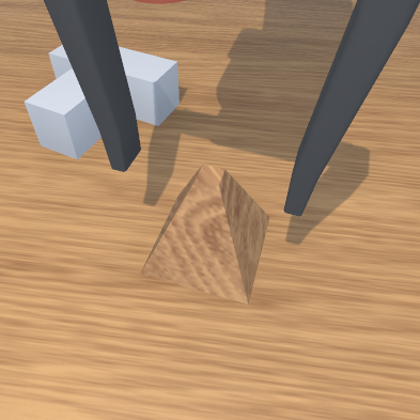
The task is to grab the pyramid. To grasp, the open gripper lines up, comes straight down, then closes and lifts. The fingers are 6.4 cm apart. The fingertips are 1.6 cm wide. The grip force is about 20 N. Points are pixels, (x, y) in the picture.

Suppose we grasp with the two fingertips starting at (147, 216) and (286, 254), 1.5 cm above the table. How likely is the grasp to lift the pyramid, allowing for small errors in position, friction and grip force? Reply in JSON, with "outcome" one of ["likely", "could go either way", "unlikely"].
{"outcome": "likely"}
